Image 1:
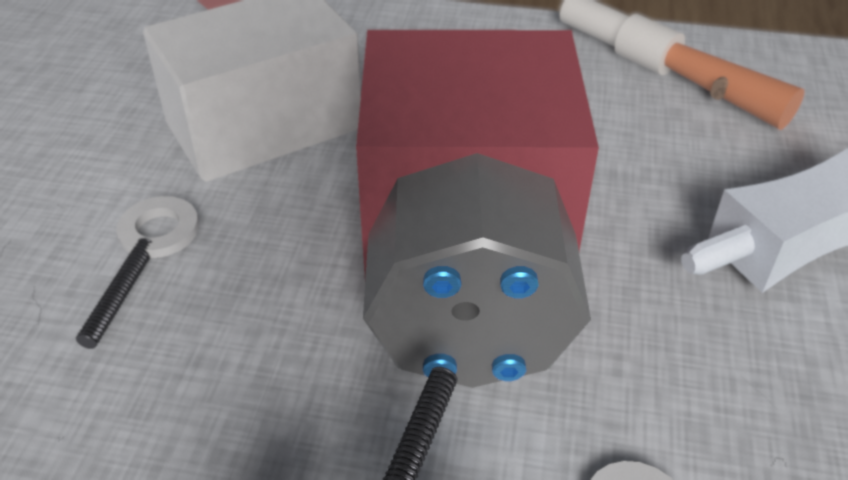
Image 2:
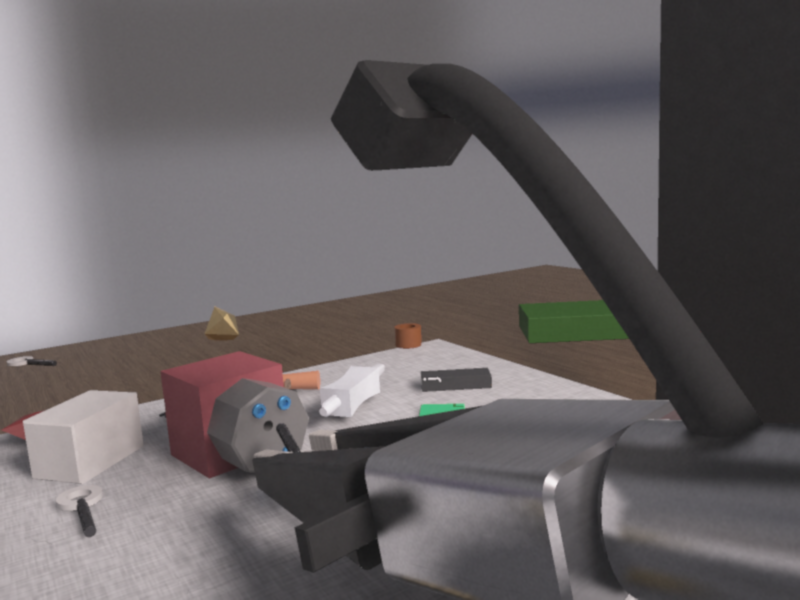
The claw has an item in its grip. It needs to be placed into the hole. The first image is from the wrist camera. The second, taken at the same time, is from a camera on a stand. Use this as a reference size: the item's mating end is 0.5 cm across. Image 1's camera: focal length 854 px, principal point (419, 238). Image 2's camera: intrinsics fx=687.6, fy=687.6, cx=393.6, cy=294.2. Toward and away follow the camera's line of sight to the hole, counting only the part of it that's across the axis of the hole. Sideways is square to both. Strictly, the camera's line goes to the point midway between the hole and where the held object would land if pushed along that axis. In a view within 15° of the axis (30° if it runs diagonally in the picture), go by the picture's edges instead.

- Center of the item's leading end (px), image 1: (444, 374)
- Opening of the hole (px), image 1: (465, 311)
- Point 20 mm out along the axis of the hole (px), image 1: (469, 399)
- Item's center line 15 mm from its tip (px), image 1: (412, 450)
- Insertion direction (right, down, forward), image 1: [0.01, -0.70, 0.71]
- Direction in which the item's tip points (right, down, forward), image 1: [0.36, -0.70, 0.62]
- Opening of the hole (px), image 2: (268, 425)
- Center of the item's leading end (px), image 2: (281, 427)
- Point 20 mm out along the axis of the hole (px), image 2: (291, 436)
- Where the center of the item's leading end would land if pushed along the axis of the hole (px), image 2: (259, 418)
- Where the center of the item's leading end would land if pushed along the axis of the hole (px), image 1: (443, 293)
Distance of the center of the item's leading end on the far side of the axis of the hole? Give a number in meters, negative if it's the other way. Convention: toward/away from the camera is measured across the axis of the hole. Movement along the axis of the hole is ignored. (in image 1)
-0.0053
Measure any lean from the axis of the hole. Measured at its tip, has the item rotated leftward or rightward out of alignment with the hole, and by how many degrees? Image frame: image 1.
Rightward, 21.1°
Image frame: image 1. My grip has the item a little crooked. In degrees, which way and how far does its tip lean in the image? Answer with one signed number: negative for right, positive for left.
-21.1°
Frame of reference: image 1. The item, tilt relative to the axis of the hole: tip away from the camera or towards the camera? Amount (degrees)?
Towards, 3.0 degrees
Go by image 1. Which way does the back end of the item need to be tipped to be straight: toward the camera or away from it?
The back end needs to be tipped toward the camera.
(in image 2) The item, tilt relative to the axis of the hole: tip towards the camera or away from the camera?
Away
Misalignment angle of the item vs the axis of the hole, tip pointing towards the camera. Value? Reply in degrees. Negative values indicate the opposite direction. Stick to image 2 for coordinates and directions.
-15.0
